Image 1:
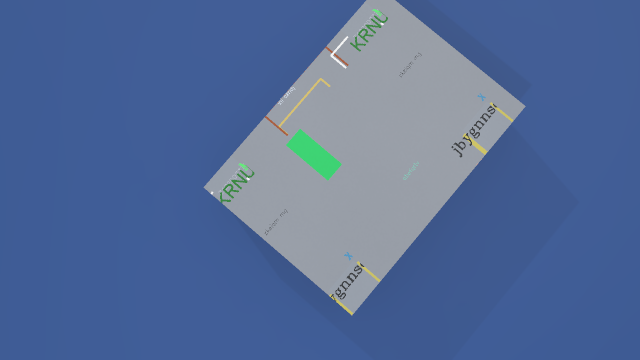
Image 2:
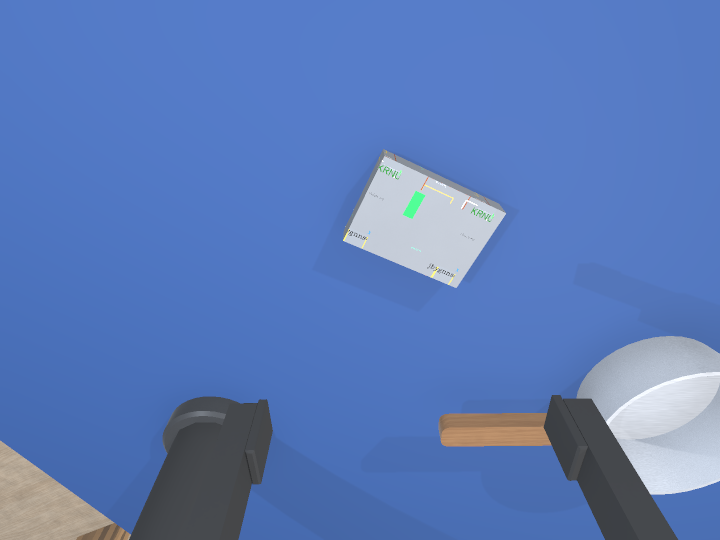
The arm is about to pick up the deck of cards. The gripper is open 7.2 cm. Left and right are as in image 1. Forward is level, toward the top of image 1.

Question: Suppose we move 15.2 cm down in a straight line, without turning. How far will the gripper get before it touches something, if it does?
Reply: All the way
